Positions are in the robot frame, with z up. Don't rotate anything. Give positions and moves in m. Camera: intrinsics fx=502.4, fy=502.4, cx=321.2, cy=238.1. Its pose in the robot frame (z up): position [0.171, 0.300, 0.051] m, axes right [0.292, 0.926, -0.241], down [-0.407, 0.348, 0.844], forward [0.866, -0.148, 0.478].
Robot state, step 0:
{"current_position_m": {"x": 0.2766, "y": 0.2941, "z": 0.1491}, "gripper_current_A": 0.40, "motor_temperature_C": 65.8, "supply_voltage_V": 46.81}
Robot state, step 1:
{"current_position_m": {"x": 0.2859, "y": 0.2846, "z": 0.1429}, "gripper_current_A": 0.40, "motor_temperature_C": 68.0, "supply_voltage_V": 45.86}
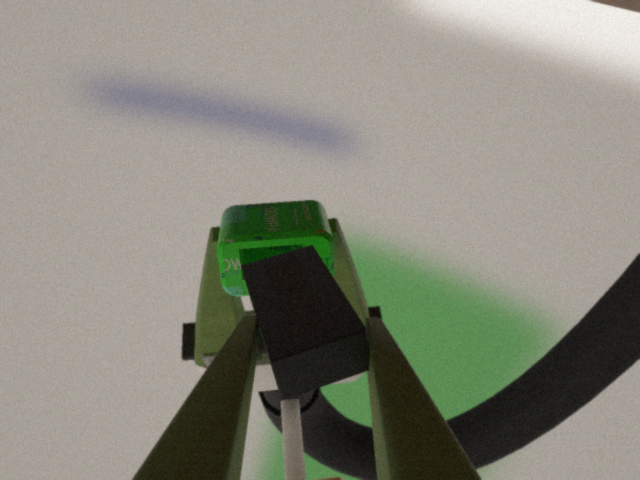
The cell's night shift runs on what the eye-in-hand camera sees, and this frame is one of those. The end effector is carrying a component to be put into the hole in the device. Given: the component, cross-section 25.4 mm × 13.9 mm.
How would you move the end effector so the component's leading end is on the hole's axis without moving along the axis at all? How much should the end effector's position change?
{"x": -0.0004, "y": 0.0006, "z": 0.0122}
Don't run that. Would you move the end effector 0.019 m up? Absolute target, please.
{"x": 0.2859, "y": 0.2846, "z": 0.1619}
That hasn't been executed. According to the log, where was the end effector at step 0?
{"x": 0.2766, "y": 0.2941, "z": 0.1491}
